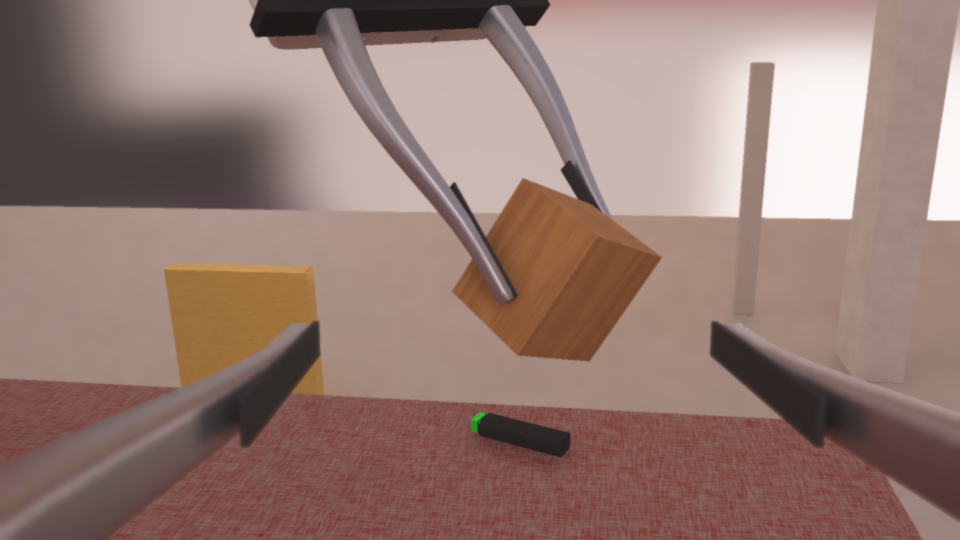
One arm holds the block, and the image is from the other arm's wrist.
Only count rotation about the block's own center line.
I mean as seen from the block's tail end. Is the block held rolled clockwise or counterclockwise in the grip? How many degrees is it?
24.0° counterclockwise
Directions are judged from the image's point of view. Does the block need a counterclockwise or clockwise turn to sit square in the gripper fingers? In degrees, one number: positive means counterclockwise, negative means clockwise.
24.0
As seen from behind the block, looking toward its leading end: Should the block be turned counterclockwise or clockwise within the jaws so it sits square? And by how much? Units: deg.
24.0° clockwise
